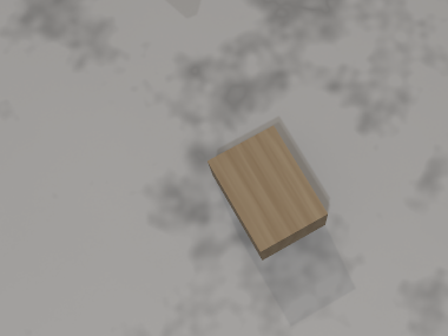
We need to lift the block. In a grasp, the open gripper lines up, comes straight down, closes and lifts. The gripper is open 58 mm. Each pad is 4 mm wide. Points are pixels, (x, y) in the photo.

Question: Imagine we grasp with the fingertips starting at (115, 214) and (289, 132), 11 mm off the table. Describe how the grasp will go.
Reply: It slips out as the fingers close.
